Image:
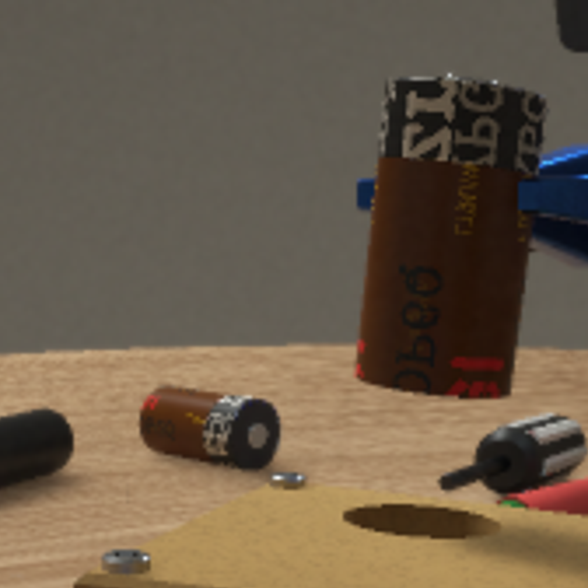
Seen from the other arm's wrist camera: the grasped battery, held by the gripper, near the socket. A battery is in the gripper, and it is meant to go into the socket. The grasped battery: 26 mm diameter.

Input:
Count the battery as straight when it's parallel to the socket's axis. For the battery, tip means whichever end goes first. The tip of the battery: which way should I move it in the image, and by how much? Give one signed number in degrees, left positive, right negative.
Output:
-3°
